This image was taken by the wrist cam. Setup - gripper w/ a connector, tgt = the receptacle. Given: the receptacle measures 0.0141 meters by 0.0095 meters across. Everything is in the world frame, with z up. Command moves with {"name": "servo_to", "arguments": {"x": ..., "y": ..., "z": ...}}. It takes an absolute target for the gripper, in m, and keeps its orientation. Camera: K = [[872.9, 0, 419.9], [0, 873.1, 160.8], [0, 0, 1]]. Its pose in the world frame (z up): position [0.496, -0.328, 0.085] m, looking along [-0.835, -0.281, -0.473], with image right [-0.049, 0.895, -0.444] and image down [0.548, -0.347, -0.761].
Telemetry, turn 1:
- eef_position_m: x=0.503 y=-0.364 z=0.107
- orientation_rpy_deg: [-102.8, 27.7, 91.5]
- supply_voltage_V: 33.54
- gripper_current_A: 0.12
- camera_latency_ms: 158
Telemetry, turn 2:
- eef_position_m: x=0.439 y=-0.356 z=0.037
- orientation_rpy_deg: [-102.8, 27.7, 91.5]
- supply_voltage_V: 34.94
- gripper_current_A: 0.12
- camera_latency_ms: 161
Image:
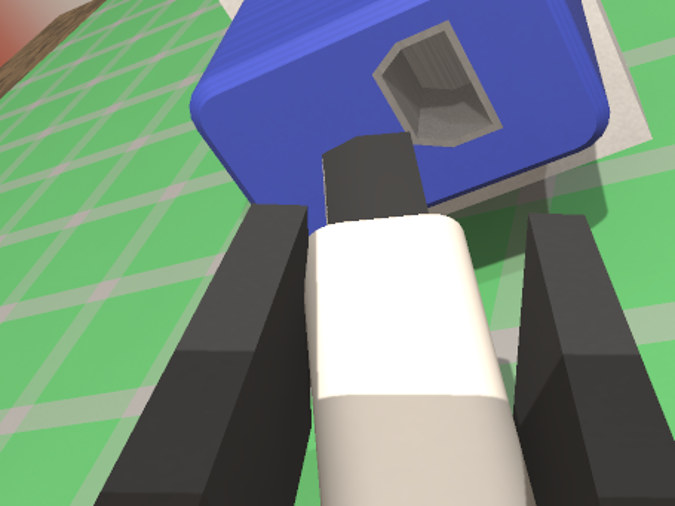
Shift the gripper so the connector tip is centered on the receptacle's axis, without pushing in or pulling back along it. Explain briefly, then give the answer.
Now at x=0.439 y=-0.356 z=0.037
Move by x=0.000 y=0.006 z=-0.002
x: 0.439 + 0.000 = 0.439
y: -0.356 + 0.006 = -0.350
z: 0.037 - 0.002 = 0.035
So: {"name": "servo_to", "arguments": {"x": 0.439, "y": -0.350, "z": 0.035}}

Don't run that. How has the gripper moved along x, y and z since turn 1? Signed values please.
x=-0.064 y=0.008 z=-0.070
